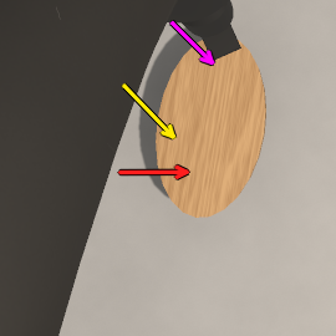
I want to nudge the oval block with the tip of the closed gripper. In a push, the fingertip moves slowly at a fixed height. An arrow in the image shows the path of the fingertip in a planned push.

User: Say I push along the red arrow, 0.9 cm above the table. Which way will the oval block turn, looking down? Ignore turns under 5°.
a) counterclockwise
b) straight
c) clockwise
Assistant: a
